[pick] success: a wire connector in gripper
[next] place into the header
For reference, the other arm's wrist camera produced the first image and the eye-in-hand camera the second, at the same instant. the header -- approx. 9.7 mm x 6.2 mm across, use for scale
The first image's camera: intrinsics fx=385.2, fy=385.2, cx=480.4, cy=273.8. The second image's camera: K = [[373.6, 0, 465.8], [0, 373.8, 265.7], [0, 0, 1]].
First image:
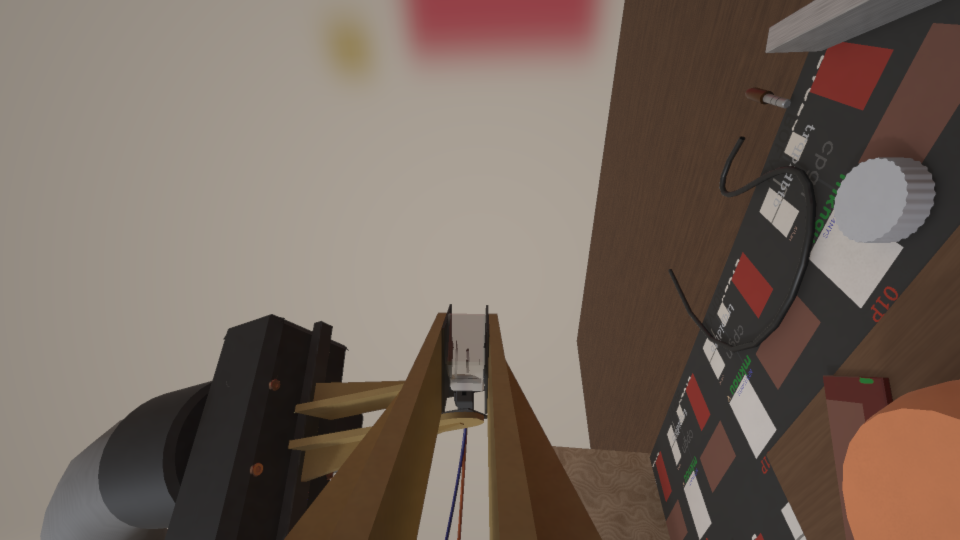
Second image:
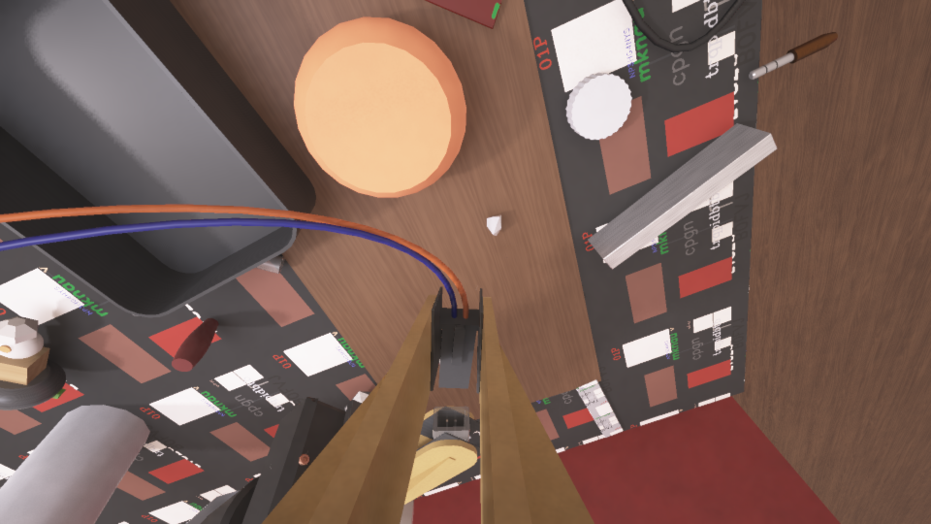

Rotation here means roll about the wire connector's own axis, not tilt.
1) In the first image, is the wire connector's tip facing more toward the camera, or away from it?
Toward
